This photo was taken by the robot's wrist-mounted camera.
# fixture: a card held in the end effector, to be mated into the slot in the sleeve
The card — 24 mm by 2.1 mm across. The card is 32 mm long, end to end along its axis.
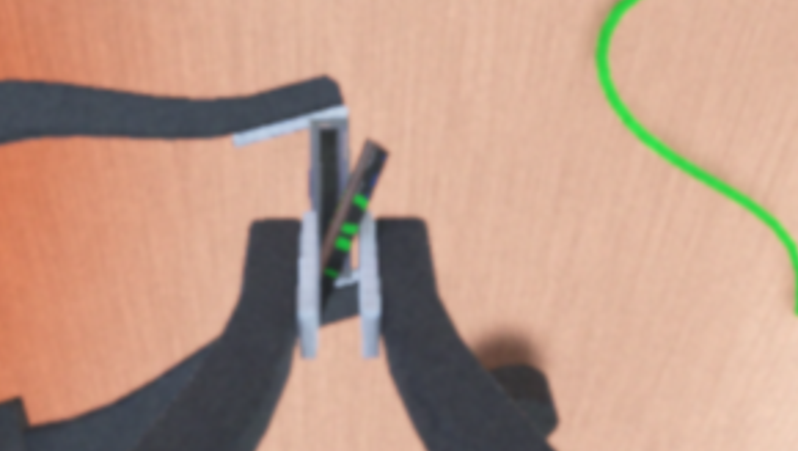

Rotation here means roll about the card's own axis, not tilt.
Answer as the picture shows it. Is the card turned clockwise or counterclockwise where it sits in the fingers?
clockwise

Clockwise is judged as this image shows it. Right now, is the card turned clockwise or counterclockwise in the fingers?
clockwise
